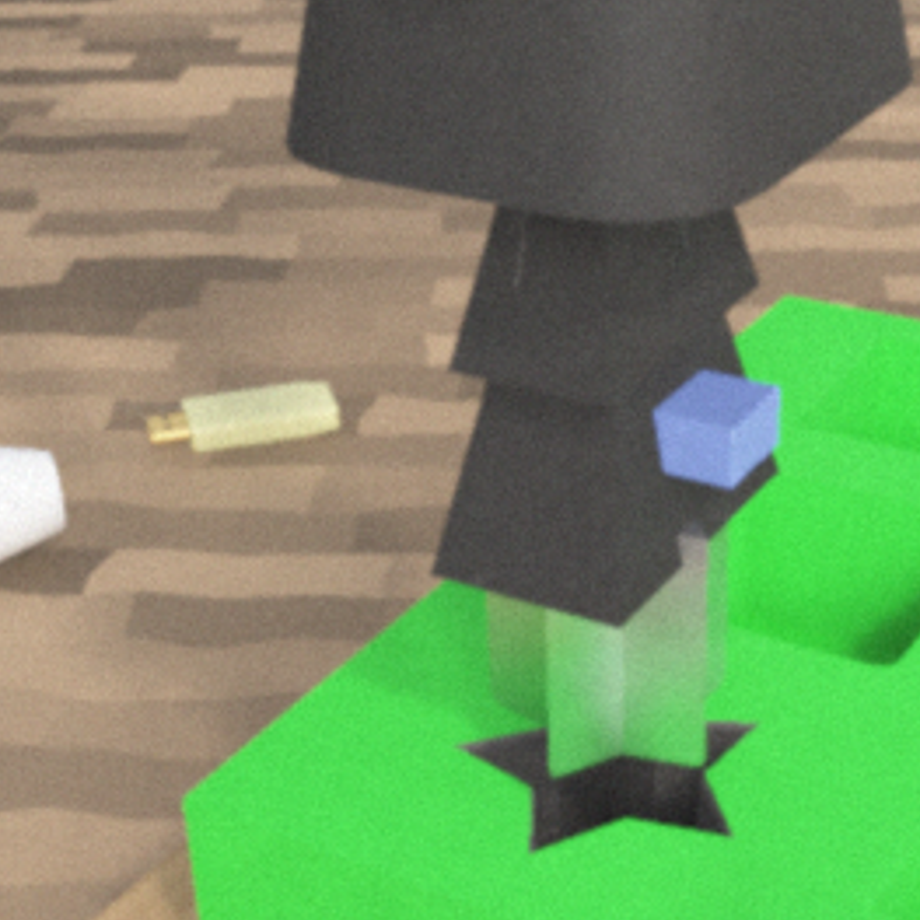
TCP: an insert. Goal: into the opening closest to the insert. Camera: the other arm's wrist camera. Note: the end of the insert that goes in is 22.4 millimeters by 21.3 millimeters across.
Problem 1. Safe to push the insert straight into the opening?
Yes. It's lined up and straight, so slide it straight in.
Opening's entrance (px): [614, 763]
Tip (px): [613, 715]
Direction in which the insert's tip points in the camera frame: [0.04, 0.87, 0.49]
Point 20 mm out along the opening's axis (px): [612, 581]
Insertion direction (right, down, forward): [0.04, 0.87, 0.49]
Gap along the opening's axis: 5.5 mm
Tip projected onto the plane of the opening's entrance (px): [614, 763]
